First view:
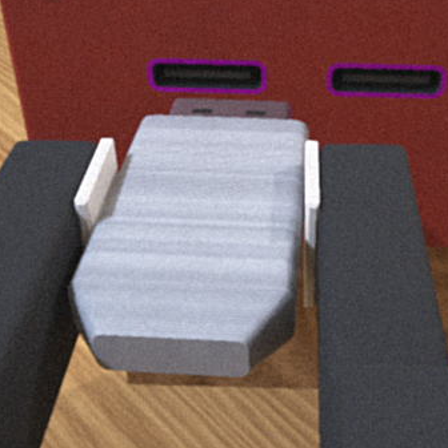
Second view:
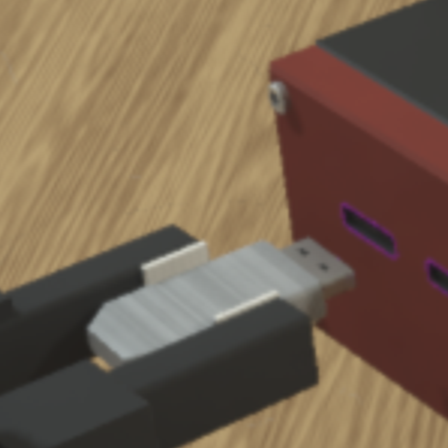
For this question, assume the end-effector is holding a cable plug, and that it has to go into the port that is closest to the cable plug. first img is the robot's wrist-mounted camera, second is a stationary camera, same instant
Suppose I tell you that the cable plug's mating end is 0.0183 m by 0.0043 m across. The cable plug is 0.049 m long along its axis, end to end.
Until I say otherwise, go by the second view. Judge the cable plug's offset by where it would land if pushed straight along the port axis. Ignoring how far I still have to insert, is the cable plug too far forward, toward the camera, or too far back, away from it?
It's too far forward.

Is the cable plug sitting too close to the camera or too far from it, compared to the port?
Too close

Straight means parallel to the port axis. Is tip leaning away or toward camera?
toward

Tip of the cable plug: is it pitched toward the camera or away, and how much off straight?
Toward, 3°

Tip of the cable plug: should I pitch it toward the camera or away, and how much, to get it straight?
Away, 3°

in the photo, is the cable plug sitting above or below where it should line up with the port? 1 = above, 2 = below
2

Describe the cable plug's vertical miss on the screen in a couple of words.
Too far down

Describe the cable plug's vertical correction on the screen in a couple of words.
Move it up
